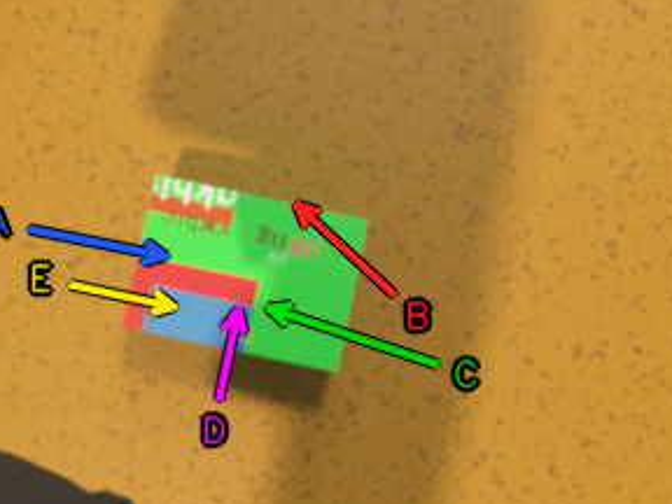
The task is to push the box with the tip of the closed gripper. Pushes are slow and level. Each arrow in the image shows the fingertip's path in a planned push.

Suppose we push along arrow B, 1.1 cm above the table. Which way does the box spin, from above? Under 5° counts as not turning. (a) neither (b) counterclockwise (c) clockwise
b
